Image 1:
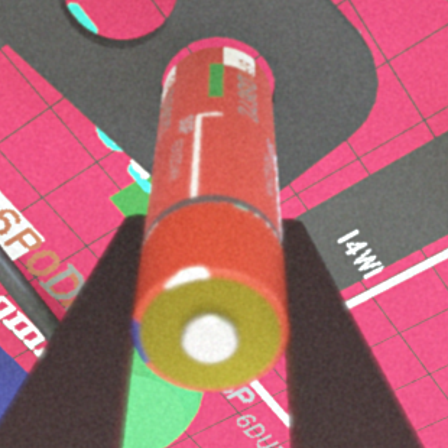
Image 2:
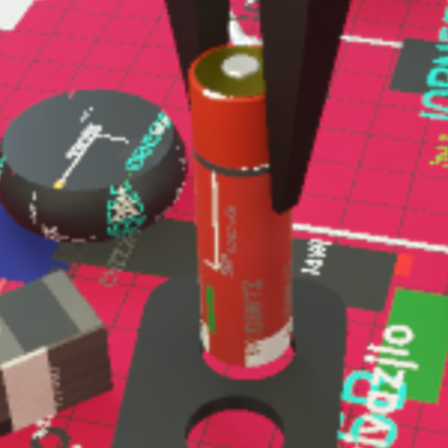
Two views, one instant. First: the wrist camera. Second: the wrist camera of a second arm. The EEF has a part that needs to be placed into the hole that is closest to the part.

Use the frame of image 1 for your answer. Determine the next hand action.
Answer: It's lined up and straight, so slide it straight in.
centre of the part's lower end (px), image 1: (217,98)
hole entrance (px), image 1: (218,92)
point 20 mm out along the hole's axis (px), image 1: (216,147)
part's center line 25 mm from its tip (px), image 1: (215,169)
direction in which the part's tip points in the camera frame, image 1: [0.04, -0.60, 0.80]
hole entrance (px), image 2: (248,345)
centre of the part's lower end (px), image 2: (246,336)
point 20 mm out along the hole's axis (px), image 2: (247,273)
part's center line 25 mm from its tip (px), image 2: (244,243)
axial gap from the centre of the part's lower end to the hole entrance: 3.2 mm
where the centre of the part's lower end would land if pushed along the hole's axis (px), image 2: (246,347)
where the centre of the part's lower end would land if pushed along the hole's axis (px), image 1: (217,90)
